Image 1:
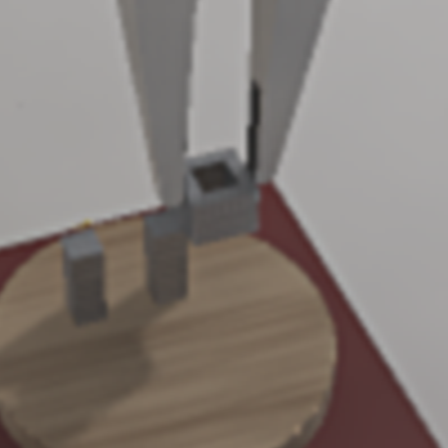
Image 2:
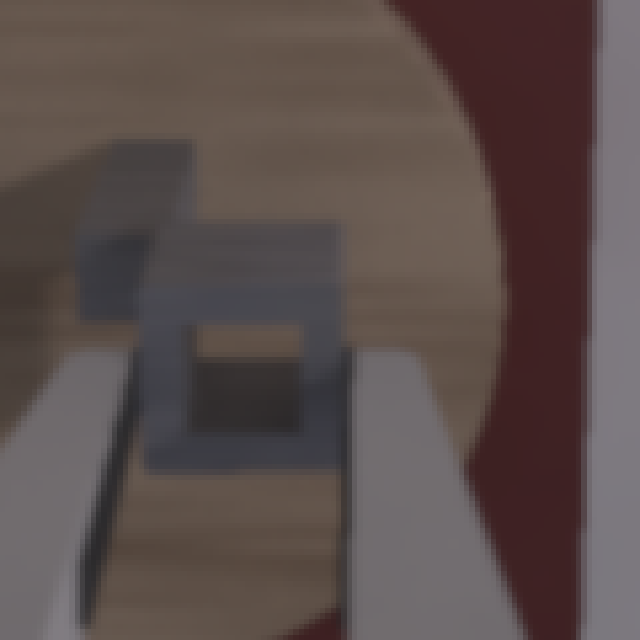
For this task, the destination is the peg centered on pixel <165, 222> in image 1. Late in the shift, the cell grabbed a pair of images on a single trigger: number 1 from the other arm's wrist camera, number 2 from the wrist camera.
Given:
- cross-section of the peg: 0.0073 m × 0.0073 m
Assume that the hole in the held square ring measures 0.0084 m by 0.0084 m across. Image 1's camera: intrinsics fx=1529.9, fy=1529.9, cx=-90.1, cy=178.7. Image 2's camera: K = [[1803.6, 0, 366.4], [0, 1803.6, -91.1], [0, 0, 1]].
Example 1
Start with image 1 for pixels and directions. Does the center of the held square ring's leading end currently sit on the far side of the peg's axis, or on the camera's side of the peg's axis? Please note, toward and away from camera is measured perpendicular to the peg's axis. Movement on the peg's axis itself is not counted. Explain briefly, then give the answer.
Image 1: leading end at [212, 217], peg at [165, 222]
Image 2: leading end at [250, 307], peg at [123, 278]
Let g be the gap along the axis, d the offset away from image 1's camera, and s the offset to the right in image 1
s ≈ 10.0 mm
In image 1 it looks 1.0 mm out along the axis: 0.71 g + 0.71 d - 0.01 s = 1.0
In image 2 it looks -0.7 mm out along the axis: 0.42 g - 0.91 d + 0.04 s = -0.7
Solving: g = 0.2 mm, d = 1.3 mm
=> far side
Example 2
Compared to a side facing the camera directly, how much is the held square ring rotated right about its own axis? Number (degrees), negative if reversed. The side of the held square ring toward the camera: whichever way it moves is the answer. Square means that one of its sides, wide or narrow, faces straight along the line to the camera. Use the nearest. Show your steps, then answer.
Across its leading end, its midline runs from [180, 225] to [244, 209]
Square to the camera, that would run from [178, 216] to [247, 219]
So it's rolled about 23° right
=> 23
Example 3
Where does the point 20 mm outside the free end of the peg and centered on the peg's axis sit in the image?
[164, 154]
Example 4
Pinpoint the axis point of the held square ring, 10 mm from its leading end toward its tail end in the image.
[213, 183]
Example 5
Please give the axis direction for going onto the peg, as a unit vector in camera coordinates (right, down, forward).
[0.12, 0.73, 0.67]
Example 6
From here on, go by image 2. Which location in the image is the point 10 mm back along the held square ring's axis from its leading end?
[243, 366]
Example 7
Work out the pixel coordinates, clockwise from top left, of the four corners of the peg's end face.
[74, 233], [169, 233], [171, 322], [77, 322]
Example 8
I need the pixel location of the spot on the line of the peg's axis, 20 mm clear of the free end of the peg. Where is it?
[83, 400]
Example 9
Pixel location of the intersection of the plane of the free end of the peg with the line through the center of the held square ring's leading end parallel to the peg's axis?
[250, 306]
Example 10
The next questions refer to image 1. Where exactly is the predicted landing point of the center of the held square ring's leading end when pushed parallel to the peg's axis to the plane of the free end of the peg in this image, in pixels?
[212, 218]
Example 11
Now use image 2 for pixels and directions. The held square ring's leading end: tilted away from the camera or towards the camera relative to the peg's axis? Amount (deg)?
0°
